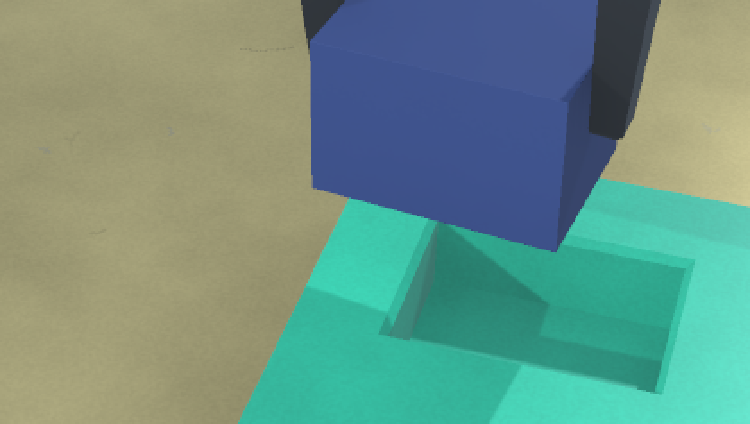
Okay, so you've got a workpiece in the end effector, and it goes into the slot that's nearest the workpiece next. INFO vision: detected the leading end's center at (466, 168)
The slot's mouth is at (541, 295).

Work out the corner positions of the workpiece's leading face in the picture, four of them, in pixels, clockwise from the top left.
(385, 93), (615, 150), (555, 253), (312, 188)

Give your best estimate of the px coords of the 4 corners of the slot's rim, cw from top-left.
(438, 213), (686, 262), (655, 387), (388, 330)

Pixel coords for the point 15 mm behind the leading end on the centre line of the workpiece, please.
(469, 91)

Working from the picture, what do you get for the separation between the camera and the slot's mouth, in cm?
31.9 cm

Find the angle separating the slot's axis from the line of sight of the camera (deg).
50

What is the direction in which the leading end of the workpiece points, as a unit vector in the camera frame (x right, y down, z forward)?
[0.00, 0.79, 0.61]

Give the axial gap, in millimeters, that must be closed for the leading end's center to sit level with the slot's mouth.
23 mm

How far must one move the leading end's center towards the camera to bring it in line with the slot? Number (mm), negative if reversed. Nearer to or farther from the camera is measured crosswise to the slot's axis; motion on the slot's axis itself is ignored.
2

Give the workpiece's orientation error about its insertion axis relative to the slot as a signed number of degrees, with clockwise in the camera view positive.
8°

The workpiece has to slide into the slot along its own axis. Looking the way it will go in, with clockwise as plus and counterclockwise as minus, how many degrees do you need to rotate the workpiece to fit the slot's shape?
-8°

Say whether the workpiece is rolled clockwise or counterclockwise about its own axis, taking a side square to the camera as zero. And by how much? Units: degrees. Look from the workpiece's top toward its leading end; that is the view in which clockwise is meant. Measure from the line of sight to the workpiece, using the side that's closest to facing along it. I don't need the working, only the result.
20 deg clockwise

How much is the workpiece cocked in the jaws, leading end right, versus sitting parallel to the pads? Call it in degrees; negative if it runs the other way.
2

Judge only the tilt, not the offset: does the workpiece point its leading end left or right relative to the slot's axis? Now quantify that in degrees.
1 deg right

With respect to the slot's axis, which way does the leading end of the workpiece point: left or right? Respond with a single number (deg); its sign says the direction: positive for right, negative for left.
1
